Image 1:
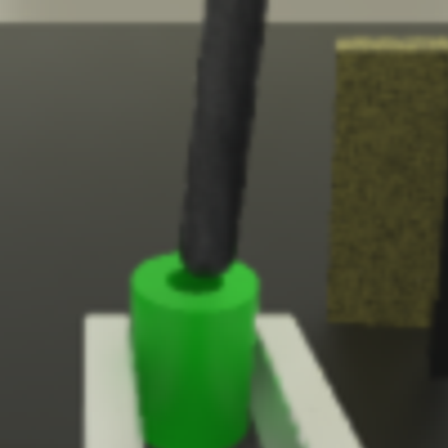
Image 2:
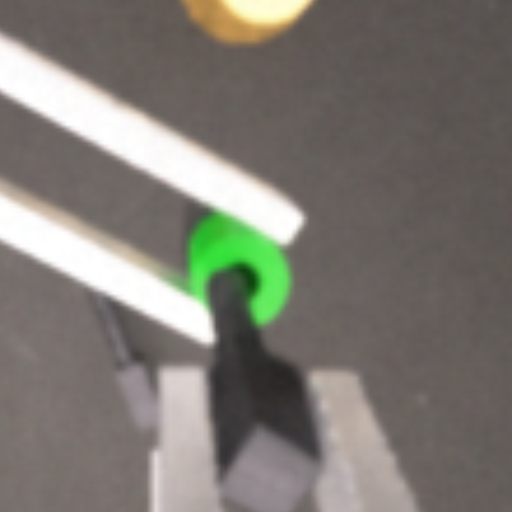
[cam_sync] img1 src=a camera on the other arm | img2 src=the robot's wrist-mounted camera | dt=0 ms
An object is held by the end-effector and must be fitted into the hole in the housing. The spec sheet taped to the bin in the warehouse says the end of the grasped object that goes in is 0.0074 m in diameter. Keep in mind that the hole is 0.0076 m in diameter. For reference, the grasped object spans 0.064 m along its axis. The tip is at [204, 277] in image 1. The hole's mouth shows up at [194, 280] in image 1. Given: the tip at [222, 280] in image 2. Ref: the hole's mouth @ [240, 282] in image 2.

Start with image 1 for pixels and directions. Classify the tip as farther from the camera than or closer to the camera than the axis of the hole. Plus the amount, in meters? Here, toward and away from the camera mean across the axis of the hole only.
Closer, 0.0032 m
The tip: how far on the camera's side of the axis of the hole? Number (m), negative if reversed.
0.0032
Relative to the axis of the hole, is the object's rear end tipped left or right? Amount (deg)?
Right, 4 deg
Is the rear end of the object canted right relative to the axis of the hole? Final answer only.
Yes
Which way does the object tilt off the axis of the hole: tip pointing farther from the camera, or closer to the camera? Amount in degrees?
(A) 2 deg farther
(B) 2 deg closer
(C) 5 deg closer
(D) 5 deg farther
C
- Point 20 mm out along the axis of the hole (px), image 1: [201, 136]
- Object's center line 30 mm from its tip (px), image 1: [231, 42]
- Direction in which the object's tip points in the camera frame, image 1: [-0.07, 0.94, 0.33]
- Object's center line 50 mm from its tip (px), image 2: [256, 423]
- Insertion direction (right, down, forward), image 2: [0.01, -0.27, 0.96]
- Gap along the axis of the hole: 0.0022 m
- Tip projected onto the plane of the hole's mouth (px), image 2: [222, 277]
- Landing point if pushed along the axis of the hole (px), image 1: [203, 292]
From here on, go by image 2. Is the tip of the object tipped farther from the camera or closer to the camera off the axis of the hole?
Closer
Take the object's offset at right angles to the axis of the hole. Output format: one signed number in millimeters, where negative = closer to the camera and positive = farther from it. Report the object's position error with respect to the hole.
-1.7
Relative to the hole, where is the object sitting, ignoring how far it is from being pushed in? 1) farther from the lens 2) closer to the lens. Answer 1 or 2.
2
